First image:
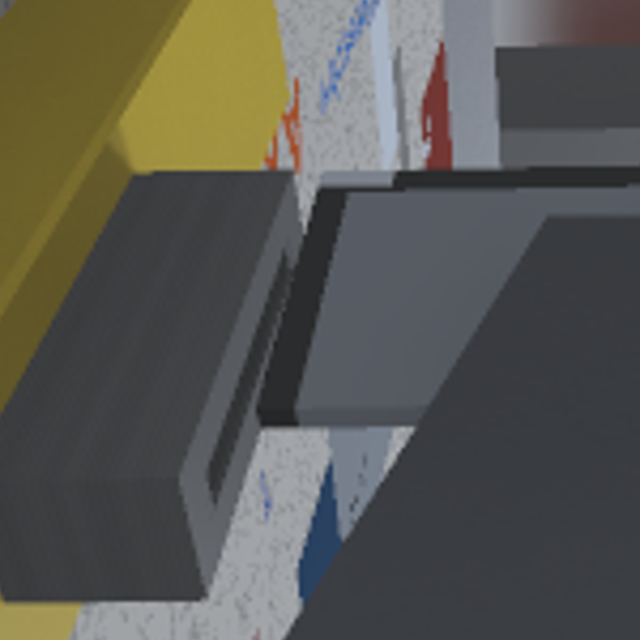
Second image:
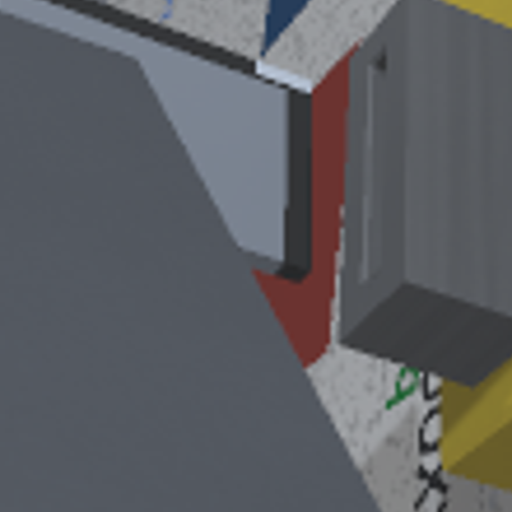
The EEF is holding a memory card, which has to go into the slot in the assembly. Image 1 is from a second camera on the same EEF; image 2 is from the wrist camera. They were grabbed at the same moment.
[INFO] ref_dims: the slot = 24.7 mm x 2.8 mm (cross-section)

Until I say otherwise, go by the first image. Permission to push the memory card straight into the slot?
No. Turn the memory card 6 deg clockwise, as seen from its rear end. Move the memory card 5.1 mm down in the image and 3.9 mm farther from the camera. Then push it straight in.
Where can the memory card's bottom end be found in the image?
(293, 288)
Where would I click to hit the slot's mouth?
(255, 358)
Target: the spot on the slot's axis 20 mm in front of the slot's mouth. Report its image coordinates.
(513, 353)
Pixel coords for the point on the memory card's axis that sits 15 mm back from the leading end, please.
(491, 284)
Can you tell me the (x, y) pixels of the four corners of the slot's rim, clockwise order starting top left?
(288, 241), (293, 267), (214, 501), (208, 472)
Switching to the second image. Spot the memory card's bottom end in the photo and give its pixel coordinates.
(307, 177)
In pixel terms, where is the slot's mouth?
(374, 158)
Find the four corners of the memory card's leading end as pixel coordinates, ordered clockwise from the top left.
(312, 81), (312, 271), (301, 284), (302, 94)
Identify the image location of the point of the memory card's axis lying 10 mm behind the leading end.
(209, 143)
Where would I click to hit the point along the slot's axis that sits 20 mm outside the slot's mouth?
(173, 85)
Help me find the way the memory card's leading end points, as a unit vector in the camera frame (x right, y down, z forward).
[0.89, 0.32, 0.31]
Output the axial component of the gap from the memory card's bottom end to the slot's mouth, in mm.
3.6 mm
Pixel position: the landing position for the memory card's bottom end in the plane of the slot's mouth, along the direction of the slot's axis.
(341, 190)
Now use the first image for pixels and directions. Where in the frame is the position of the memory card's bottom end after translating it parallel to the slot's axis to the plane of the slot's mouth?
(245, 289)
